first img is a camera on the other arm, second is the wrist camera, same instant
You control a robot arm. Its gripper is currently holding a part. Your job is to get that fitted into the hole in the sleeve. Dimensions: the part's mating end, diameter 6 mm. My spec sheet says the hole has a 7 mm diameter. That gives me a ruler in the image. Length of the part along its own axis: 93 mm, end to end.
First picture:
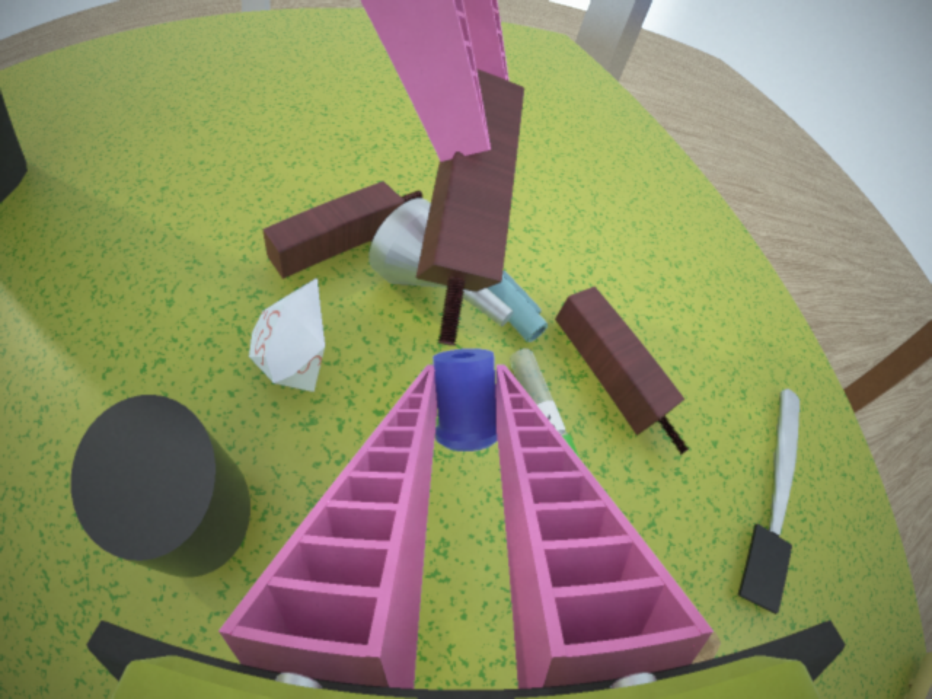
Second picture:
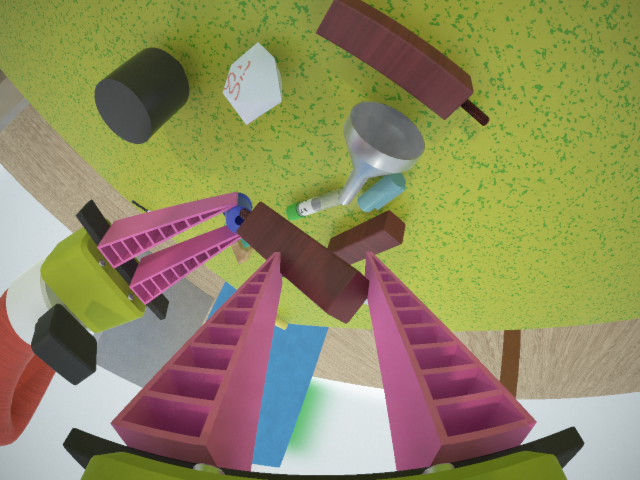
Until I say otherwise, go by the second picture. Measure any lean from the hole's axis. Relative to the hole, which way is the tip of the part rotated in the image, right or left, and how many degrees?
Left, 19.4 degrees
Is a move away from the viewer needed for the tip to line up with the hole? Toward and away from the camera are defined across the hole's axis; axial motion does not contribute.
yes
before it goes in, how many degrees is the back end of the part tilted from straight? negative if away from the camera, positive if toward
-9.0°
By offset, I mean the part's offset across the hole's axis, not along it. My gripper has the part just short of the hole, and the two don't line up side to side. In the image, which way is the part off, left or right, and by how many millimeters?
Right, 3.1 mm
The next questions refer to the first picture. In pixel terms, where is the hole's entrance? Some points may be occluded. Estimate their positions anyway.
(463, 355)
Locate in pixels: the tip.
(446, 344)
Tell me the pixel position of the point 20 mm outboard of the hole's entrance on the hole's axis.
(458, 287)
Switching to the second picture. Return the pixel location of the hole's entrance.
(240, 220)
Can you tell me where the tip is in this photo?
(243, 212)
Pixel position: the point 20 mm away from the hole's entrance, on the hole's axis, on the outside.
(243, 233)
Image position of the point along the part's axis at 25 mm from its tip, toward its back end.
(264, 229)
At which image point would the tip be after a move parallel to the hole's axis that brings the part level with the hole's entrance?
(242, 210)
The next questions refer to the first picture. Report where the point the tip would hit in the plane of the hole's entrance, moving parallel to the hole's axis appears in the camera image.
(447, 353)
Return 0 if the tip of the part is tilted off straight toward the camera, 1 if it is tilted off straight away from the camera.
0
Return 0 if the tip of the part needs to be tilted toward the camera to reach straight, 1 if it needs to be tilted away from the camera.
1
